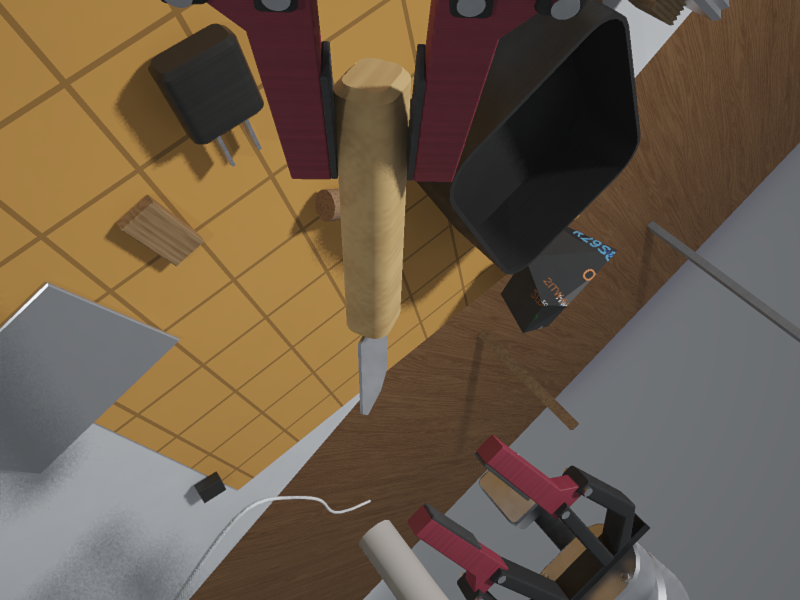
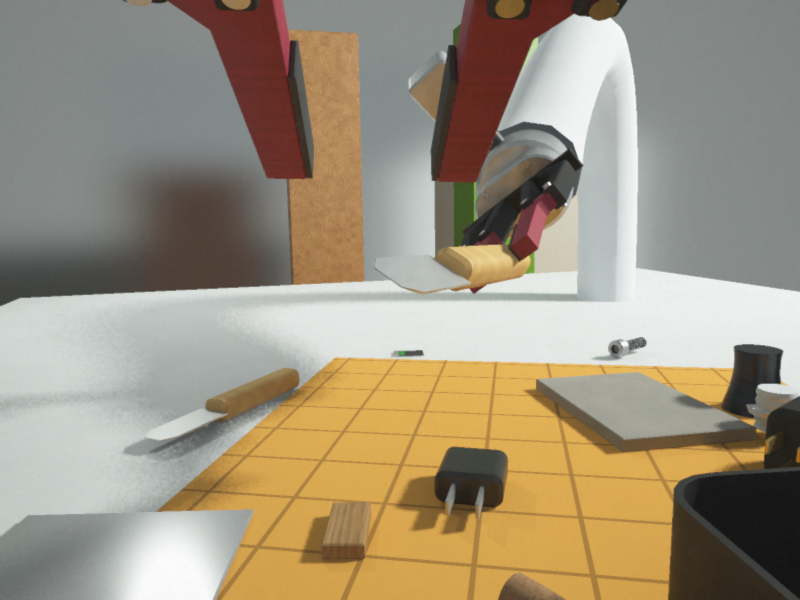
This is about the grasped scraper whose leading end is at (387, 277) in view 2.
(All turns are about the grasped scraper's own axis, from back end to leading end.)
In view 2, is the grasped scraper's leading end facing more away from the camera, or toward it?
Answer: toward
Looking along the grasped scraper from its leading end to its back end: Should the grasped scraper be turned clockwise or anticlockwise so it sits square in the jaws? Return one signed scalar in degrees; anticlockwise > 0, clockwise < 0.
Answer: -24
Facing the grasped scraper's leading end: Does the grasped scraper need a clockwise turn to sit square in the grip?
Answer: yes
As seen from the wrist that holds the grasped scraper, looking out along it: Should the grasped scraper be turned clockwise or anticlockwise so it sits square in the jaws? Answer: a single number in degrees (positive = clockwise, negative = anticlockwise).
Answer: -24
